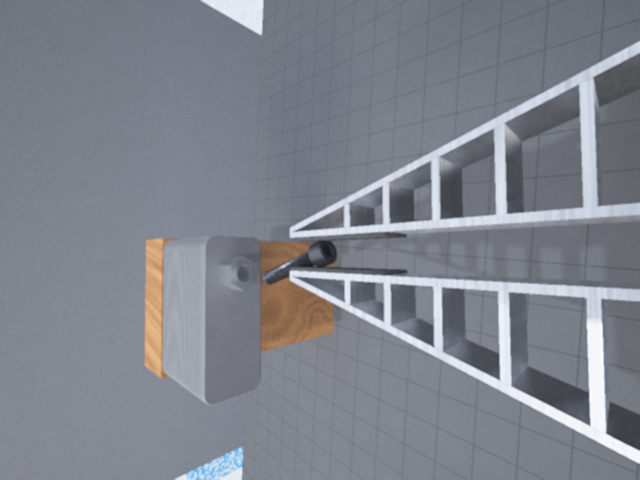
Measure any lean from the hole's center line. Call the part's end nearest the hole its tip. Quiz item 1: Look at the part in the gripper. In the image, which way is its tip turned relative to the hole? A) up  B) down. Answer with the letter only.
B

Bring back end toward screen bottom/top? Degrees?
Toward screen bottom, 17°

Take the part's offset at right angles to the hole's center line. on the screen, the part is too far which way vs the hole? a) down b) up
a

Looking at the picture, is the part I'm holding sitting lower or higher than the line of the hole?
lower

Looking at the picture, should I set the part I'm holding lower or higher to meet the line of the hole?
higher

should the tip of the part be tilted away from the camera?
no

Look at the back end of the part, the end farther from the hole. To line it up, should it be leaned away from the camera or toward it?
Away

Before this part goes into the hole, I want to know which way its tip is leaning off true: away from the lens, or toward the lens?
Away from the lens

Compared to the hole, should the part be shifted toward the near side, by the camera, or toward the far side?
Toward the near side, 8.5 mm.

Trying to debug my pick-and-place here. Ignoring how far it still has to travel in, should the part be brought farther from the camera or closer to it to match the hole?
Closer
